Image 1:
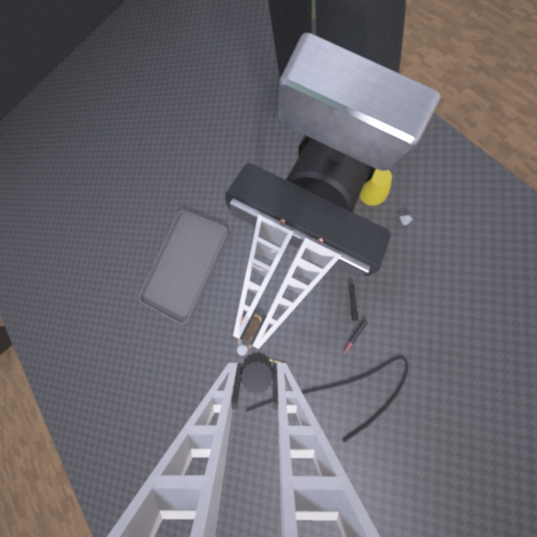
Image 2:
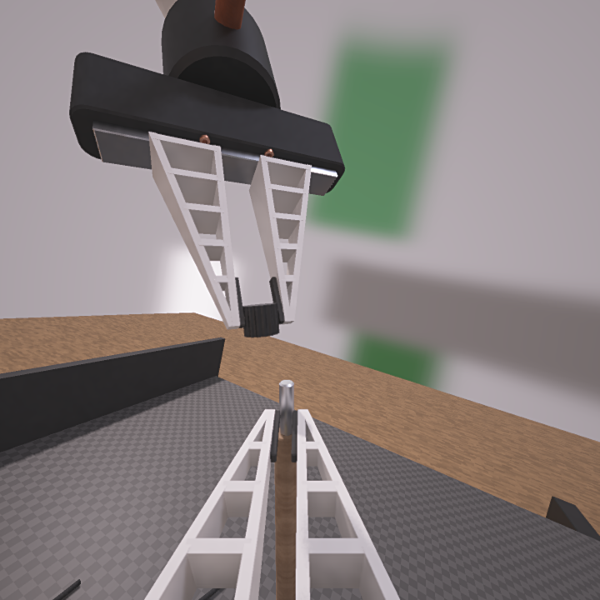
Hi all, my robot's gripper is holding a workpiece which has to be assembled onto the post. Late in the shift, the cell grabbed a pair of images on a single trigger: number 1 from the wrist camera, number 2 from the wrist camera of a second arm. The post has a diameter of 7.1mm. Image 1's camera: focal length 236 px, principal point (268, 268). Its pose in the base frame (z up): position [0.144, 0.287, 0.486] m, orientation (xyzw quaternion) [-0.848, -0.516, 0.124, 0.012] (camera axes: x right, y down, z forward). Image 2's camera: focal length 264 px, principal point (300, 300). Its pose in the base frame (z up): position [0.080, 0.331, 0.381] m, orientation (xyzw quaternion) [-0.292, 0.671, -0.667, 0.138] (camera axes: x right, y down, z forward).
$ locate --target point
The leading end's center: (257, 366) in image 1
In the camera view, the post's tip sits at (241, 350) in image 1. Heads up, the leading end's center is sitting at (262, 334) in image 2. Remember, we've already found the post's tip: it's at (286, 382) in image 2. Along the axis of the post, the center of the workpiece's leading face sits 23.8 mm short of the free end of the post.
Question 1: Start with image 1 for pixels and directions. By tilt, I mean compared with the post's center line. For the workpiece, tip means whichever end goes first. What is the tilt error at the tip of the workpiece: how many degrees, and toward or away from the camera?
4.2° toward the camera
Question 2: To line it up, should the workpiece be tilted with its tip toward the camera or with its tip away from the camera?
Tilt it 4.2° with its tip away from the camera.
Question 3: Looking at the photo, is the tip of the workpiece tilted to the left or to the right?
To the left.
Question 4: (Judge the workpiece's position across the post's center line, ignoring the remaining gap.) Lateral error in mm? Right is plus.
11.2 mm
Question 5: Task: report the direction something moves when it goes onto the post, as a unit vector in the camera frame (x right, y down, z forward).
[0.00, 0.08, 1.00]
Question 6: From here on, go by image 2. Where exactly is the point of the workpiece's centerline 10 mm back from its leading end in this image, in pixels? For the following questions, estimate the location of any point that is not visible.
(260, 312)
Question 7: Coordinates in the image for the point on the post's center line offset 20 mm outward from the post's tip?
(286, 340)
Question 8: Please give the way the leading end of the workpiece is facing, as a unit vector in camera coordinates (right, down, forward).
[0.08, 1.00, 0.04]
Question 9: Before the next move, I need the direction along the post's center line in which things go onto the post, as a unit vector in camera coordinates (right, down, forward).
[0.00, 0.99, 0.10]
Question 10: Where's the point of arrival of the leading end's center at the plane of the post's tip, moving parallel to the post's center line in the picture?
(262, 384)
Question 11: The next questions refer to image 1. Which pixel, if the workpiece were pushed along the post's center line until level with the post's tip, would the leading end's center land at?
(259, 353)
